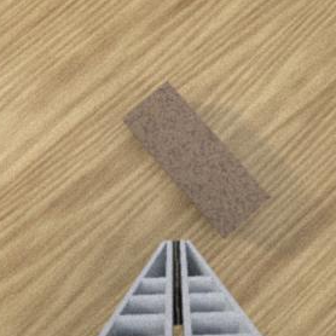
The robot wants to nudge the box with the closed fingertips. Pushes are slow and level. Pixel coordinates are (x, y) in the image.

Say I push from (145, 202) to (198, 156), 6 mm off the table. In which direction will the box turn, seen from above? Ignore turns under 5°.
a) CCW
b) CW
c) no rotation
c
